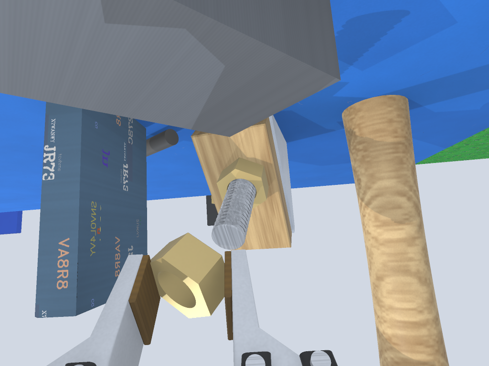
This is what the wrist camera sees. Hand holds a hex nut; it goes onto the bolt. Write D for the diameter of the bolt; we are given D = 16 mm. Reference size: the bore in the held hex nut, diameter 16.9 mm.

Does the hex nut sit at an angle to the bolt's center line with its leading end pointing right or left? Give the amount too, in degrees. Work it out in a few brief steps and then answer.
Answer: Leading end at (200, 263)
10 mm back along its center line: (182, 282)
If it were straight, that would be at (191, 284)
The difference has a component of 9.4 px left
At about 2.84 px/mm, that's 9.4 / 2.84 = 3.3 mm
Its back end leans asin(3.3 / 10) = 19° that way, so its leading end points right
So: 19° right

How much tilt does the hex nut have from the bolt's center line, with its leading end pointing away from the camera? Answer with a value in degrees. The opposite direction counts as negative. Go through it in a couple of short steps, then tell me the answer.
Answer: Leading end at (200, 263)
10 mm back along its center line: (182, 282)
If it were straight, that would be at (191, 284)
The difference has a component of 2.1 px farther from the camera
At about 1.74 px/mm, that's 2.1 / 1.74 = 1.2 mm
Its back end leans asin(1.2 / 10) = 7° that way, so its leading end points closer to the camera
So: -7

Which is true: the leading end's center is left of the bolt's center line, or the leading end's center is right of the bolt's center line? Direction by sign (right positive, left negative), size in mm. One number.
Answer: -7.6

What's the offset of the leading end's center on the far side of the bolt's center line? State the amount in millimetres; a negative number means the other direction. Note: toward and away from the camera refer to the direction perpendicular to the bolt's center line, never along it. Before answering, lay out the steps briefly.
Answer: Leading end at (200, 263), bolt at (227, 238)
Gap along the axis ≈ 22.7 mm
Pushed straight on, it lands at (214, 224)
Its miss has a component of 9.2 px closer to the camera
Scale that way ≈ 1.62 px/mm
Offset = 9.2 / 1.62 = 5.7 mm
So: -5.7

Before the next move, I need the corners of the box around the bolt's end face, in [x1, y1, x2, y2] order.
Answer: [212, 225, 243, 249]

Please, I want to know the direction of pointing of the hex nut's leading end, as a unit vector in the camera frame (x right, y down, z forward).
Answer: [0.50, -0.49, 0.71]

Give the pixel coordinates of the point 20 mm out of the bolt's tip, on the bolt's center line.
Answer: (217, 272)
